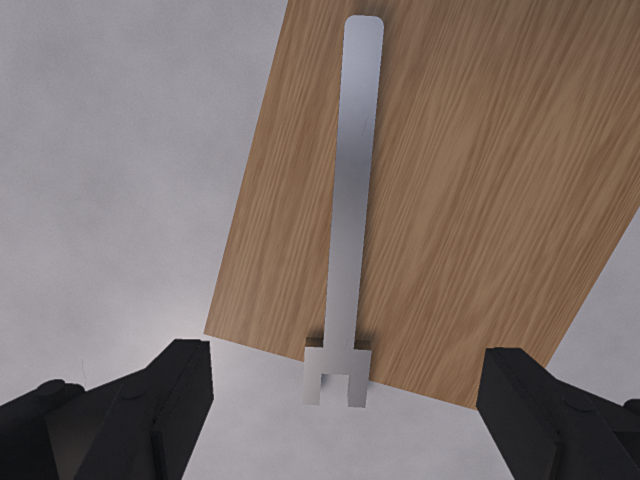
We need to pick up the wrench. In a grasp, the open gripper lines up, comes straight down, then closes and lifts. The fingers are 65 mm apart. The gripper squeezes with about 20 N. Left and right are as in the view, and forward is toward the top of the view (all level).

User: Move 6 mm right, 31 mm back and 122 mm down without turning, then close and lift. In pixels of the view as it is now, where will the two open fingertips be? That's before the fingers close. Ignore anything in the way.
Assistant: (288, 284) and (401, 287)

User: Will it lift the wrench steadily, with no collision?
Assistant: Yes.

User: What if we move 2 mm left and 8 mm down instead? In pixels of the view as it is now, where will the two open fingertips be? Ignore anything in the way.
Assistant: (212, 350) and (458, 357)

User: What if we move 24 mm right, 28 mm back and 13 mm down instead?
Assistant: (312, 422) and (531, 428)

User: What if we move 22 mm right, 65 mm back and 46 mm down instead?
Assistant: (311, 433) and (470, 438)
